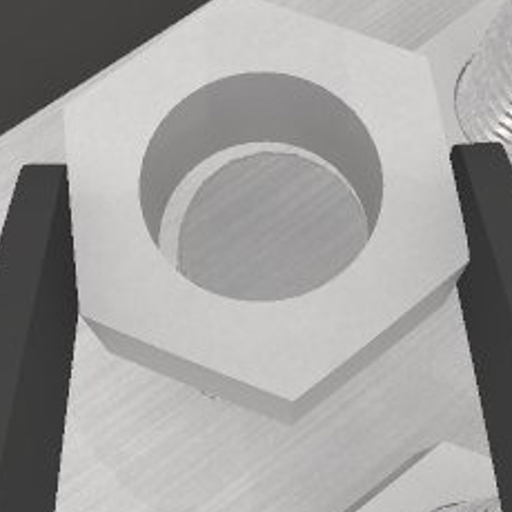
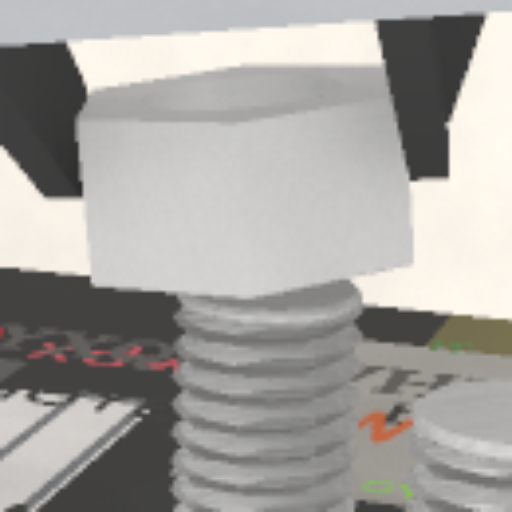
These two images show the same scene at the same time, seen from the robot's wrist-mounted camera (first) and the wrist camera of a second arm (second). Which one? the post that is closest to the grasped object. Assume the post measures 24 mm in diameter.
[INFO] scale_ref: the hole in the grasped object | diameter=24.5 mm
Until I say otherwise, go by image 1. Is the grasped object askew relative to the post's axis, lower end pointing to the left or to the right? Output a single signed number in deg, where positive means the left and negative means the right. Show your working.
Lower end at (263, 239)
20 mm back along its center line: (261, 184)
If it were straight, that would be at (280, 184)
The difference has a component of 18.7 px to the left
At about 9.98 px/mm, that's 18.7 / 9.98 = 1.9 mm
Its back end leans asin(1.9 / 20) = 5° that way, so its lower end points to the right
Answer: -5

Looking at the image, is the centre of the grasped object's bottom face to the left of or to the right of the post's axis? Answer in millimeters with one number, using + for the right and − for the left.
-1.4

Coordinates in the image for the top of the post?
(276, 239)

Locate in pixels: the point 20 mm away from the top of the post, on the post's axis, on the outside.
(294, 186)

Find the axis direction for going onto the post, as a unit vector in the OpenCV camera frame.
[-0.04, 0.49, 0.87]

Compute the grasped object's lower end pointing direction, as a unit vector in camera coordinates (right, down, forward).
[0.06, 0.49, 0.87]

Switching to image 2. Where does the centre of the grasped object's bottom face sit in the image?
(253, 254)

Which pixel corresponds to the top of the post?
(269, 286)

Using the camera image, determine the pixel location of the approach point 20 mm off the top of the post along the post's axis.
(273, 129)

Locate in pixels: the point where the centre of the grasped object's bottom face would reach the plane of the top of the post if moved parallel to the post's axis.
(253, 288)

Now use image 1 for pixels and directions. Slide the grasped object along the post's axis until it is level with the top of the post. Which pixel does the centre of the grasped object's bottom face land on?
(260, 249)
